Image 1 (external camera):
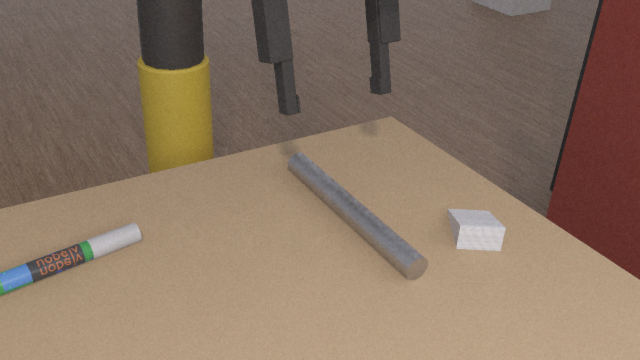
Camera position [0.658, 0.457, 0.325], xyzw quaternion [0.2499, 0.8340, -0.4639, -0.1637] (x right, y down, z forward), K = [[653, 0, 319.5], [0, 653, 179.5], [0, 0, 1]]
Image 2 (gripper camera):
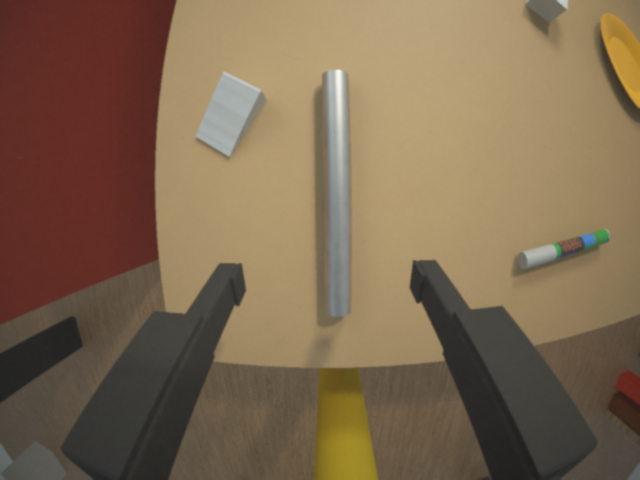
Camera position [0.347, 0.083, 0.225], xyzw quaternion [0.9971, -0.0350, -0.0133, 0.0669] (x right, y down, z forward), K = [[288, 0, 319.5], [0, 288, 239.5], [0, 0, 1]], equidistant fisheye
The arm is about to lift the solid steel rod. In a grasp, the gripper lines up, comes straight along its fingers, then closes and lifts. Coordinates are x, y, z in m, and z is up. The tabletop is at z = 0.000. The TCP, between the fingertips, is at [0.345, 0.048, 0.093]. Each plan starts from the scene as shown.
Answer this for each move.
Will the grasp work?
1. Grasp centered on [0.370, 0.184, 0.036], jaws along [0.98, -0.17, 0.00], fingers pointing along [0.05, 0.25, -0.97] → No
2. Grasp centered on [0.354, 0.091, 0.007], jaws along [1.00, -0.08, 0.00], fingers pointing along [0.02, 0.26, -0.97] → Yes
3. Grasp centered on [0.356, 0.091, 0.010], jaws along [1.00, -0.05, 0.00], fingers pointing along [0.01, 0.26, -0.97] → Yes
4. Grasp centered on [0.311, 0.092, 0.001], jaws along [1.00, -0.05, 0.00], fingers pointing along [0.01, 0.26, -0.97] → No
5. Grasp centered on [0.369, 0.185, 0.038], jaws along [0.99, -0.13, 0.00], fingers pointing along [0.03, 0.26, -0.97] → No
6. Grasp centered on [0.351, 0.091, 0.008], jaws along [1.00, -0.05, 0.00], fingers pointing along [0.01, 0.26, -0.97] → Yes
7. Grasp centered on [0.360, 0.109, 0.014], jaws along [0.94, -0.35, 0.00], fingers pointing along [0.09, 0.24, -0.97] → No
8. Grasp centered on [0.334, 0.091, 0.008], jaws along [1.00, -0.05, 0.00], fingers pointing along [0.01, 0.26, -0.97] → Yes
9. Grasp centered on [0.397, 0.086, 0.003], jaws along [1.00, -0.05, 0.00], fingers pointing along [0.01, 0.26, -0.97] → No
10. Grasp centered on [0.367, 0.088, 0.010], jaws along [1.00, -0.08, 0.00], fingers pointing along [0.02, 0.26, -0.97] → Yes
